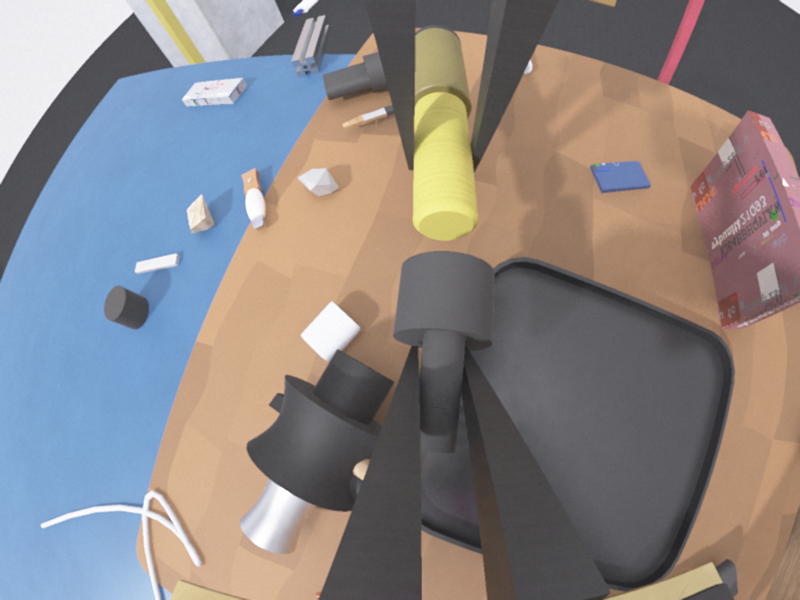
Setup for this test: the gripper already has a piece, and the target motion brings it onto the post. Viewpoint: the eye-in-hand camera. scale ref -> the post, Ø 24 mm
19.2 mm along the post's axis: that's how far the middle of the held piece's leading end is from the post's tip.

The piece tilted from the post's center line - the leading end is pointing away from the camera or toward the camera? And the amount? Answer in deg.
toward, 2°
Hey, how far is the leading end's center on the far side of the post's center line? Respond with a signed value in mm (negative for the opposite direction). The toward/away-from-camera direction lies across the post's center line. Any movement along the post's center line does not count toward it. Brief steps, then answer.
Leading end at (448, 271), post at (445, 226)
Gap along the axis ≈ 19.2 mm
Pushed straight on, it lands at (446, 223)
Its miss has a component of 2.7 px toward the camera
Scale that way ≈ 1.49 px/mm
Offset = 2.7 / 1.49 = 1.8 mm
Answer: -1.8
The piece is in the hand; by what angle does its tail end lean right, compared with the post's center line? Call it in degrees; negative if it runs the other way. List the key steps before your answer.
Leading end at (448, 271)
50 mm back along its center line: (434, 423)
If it were straight, that would be at (449, 424)
The difference has a component of 14.6 px left
At about 3.31 px/mm, that's 14.6 / 3.31 = 4.4 mm
Its tail end leans asin(4.4 / 50) = 5° that way, so its leading end points right
Answer: -5
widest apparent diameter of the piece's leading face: 93 px
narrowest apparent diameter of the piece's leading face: 37 px
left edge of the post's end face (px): (418, 227)
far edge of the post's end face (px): (446, 240)
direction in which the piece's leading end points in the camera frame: [0.11, -0.94, 0.31]
